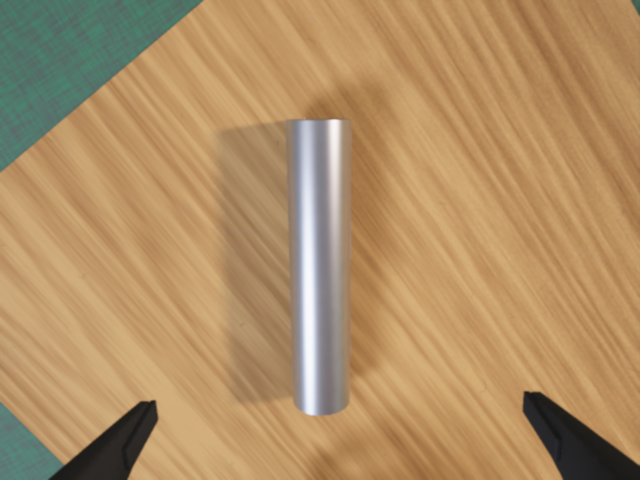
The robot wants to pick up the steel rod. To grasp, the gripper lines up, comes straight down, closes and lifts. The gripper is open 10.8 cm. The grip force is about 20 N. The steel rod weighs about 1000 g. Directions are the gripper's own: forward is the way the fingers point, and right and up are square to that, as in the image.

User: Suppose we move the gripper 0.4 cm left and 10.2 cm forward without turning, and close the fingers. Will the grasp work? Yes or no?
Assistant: No

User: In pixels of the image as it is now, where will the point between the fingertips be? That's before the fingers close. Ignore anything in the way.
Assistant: (326, 286)

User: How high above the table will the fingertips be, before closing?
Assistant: 4.1 cm

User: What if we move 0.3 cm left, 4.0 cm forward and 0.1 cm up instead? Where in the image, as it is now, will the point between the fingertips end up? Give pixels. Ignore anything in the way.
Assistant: (328, 341)

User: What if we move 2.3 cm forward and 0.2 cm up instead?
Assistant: (337, 362)

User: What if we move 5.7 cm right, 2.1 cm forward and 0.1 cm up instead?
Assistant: (507, 361)

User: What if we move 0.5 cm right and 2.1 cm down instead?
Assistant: (355, 465)
